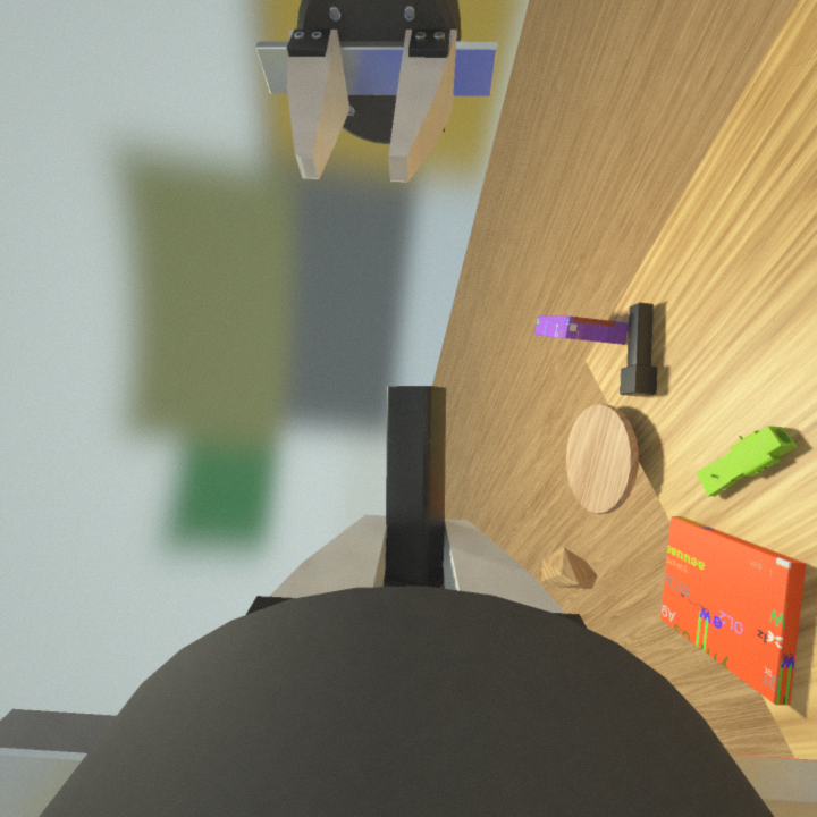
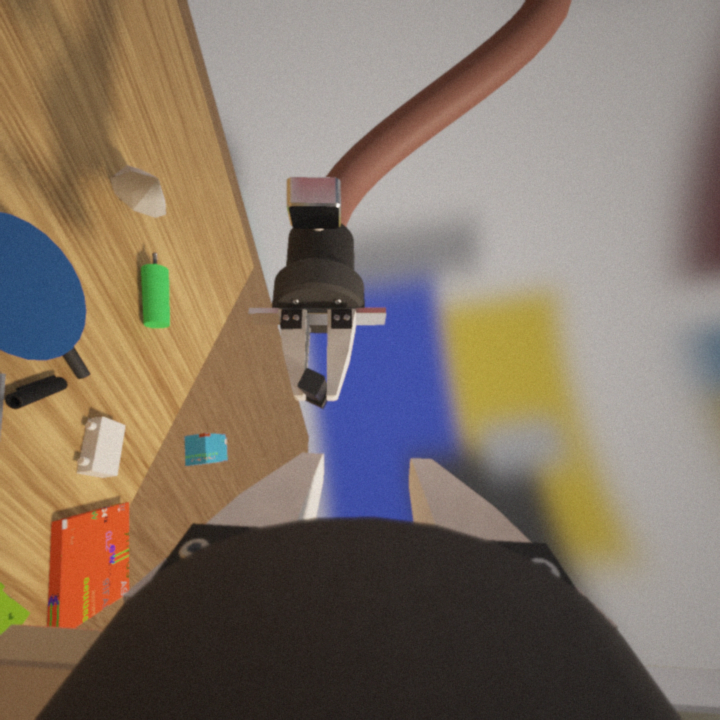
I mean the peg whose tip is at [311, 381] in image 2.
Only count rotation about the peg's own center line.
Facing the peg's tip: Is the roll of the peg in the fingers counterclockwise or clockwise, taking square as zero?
clockwise
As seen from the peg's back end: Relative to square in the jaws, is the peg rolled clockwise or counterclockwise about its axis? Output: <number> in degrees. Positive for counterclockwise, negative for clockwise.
26
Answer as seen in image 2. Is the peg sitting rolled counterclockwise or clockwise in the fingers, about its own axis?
clockwise
